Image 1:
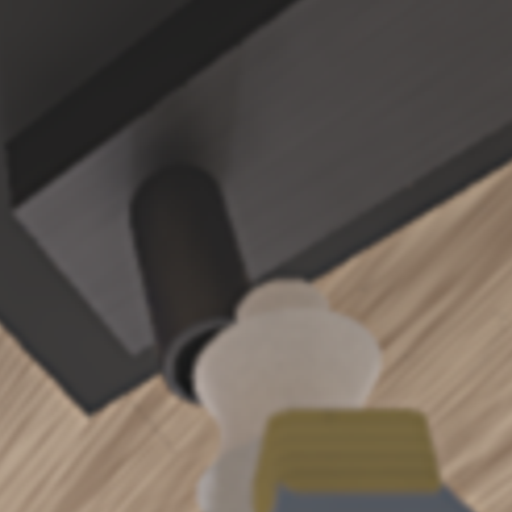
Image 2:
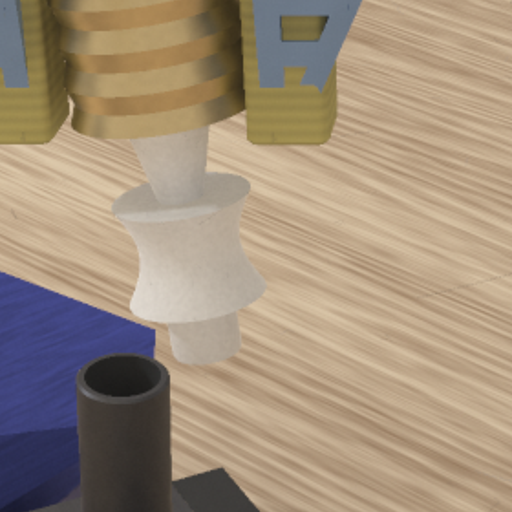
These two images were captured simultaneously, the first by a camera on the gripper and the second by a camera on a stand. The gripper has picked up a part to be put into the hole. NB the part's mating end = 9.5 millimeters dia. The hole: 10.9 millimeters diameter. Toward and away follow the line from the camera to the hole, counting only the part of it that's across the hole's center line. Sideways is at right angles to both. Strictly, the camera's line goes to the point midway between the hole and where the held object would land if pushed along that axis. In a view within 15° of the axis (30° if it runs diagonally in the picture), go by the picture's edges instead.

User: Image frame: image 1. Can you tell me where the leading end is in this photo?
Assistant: [282, 312]
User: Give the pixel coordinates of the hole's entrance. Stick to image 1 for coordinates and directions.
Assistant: [216, 364]
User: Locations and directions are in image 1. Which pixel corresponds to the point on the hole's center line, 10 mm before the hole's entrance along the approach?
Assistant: [231, 422]
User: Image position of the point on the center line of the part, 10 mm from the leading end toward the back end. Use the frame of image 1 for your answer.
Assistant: [287, 388]
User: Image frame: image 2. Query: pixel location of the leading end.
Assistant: [207, 350]
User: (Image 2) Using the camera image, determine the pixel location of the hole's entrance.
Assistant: [122, 375]
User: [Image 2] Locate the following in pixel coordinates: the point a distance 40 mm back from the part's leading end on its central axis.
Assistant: [158, 67]
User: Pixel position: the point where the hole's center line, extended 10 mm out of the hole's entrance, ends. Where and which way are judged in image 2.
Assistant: [120, 314]
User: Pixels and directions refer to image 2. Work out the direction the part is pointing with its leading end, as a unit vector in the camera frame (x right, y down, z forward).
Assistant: [0.16, 0.91, 0.38]
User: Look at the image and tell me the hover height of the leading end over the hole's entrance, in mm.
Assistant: 7.9 mm
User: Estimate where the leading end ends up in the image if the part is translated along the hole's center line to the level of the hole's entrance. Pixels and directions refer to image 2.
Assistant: [208, 399]
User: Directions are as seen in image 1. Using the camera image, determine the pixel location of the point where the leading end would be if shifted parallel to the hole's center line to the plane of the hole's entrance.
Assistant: [267, 267]
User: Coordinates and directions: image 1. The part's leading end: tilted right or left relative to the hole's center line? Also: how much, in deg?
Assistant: Right, 10°
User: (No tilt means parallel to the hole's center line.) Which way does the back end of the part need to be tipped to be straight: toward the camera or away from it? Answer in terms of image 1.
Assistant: The back end needs to be tipped toward the camera.
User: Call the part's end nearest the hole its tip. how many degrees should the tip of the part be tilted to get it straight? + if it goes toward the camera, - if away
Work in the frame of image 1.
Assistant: -7°
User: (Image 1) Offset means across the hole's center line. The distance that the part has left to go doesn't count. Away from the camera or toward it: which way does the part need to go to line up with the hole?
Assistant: away
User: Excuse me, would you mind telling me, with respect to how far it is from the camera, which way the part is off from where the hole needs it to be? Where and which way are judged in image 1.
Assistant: Too near the camera
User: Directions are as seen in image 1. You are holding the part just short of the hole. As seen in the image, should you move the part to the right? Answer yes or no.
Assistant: No
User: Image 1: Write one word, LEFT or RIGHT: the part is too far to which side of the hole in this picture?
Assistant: RIGHT
